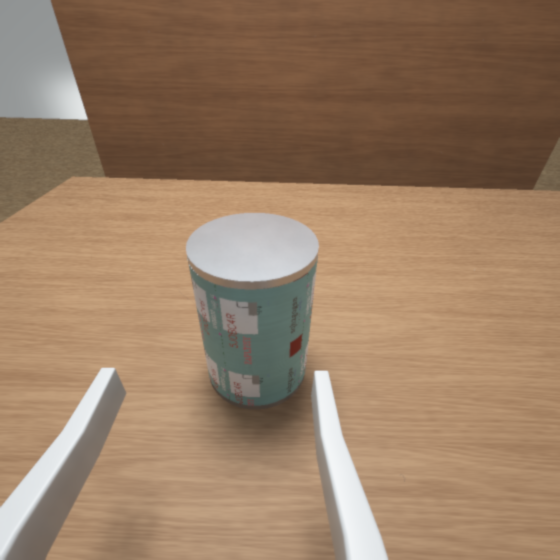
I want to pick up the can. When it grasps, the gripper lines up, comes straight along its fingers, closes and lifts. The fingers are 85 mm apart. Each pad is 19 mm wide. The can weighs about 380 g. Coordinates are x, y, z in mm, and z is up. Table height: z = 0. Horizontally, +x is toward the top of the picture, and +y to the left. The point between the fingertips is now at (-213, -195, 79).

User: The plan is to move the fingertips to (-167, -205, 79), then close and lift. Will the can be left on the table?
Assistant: Yes

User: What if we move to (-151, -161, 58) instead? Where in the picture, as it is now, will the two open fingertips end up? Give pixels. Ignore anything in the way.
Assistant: (113, 318) and (247, 320)

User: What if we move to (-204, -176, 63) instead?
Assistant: (97, 387) and (269, 389)
